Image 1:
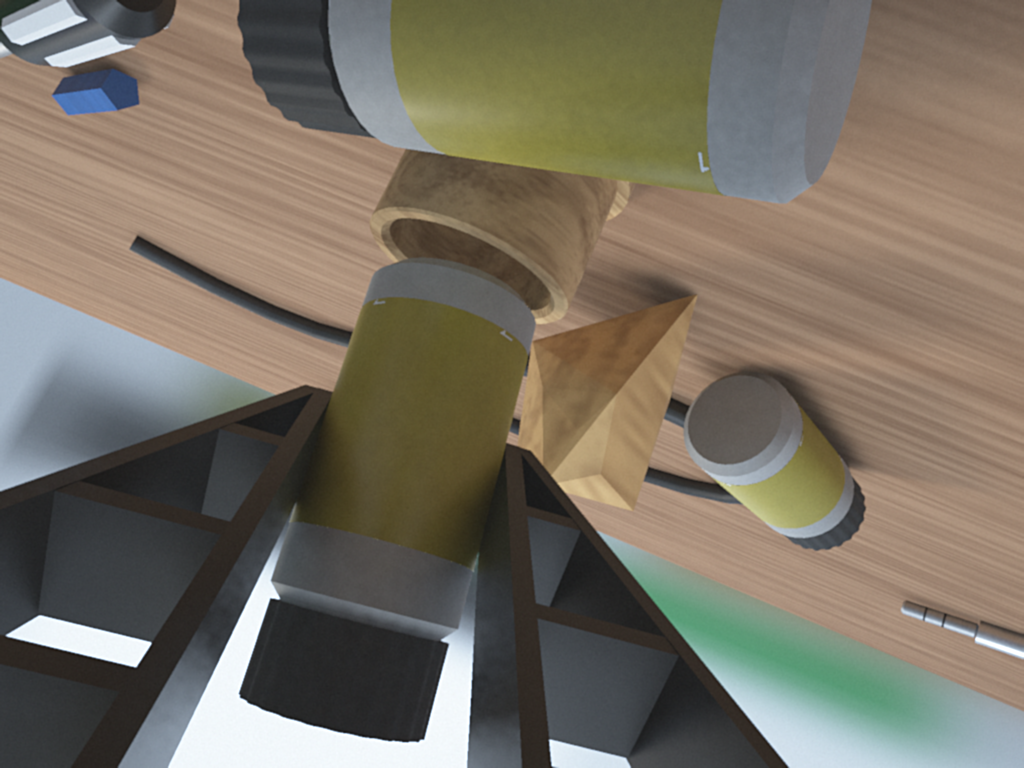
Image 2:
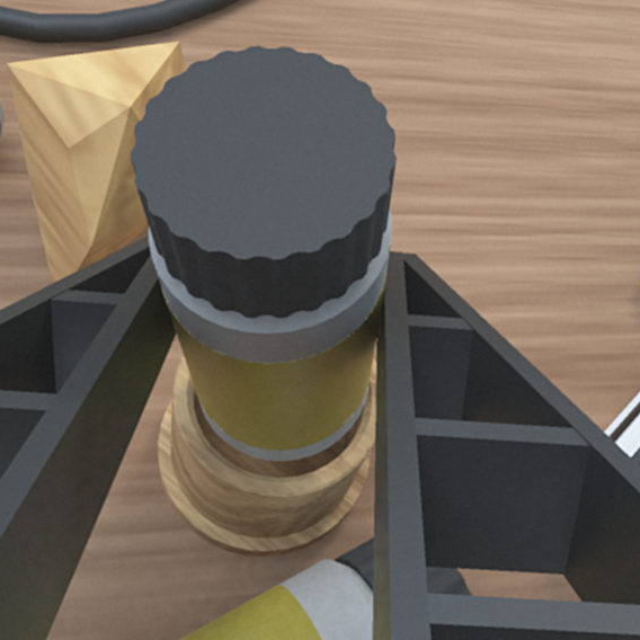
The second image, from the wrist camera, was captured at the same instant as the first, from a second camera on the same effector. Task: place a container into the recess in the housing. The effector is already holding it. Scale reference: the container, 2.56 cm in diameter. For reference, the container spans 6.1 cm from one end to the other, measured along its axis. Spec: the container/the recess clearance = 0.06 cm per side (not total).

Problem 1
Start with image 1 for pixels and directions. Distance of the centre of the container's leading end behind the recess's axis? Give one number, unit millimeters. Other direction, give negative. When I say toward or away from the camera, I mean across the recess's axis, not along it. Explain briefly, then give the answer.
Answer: Image 1: leading end at [457, 294], recess at [467, 272]
Image 2: leading end at [284, 380], recess at [281, 390]
Let g be the gap along the axis, d the offset away from image 1's camera, and s the offset to the right in image 1
s ≈ 0.0 mm
In image 1 it looks 3.6 mm out along the axis: 0.94 g + 0.34 d = 3.6
In image 2 it looks 1.6 mm out along the axis: 0.43 g + 0.9 d - 0.11 s = 1.6
Solving: g = 3.9 mm, d = -0.1 mm
So: -0.1
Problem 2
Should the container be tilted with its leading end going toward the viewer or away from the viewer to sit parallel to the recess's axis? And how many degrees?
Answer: Toward, 6 degrees
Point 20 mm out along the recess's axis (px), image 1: [413, 389]
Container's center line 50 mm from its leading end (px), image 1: [358, 629]
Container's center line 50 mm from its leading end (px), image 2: [270, 206]
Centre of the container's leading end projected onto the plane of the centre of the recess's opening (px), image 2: [281, 391]
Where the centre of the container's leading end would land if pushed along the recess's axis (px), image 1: [467, 272]
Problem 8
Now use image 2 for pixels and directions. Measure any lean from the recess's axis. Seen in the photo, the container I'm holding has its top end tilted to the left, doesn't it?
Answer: Yes
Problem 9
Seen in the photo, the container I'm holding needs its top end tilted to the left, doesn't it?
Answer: No
